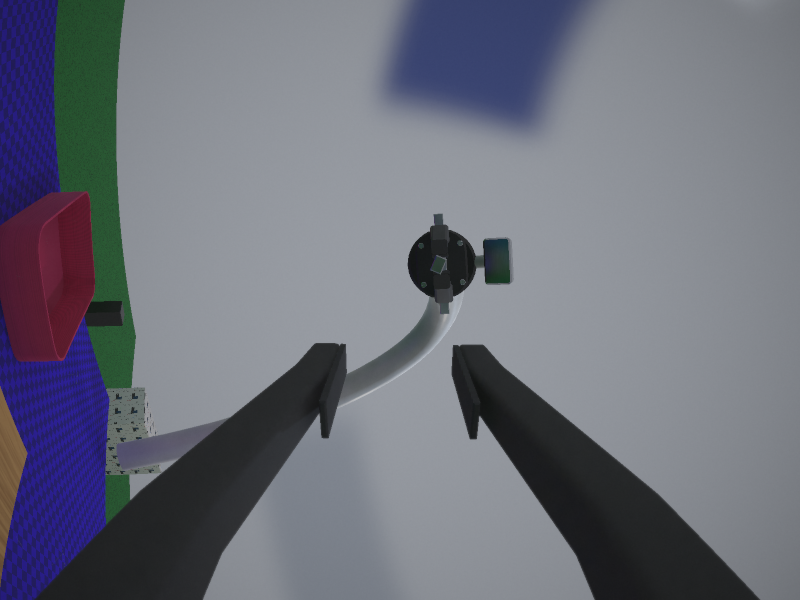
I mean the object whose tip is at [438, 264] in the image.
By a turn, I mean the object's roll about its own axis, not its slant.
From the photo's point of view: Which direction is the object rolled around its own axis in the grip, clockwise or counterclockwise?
Clockwise
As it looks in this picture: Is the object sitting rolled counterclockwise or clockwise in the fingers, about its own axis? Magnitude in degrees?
27° clockwise
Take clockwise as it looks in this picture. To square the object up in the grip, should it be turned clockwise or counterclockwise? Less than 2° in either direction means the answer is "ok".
Counterclockwise
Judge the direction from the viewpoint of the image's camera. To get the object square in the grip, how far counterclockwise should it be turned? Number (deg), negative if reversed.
27
